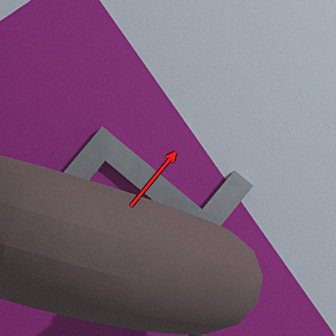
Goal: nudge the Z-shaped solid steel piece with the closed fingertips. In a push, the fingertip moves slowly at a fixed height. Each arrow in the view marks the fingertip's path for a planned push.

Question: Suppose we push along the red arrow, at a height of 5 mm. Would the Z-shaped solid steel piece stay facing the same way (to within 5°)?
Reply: No
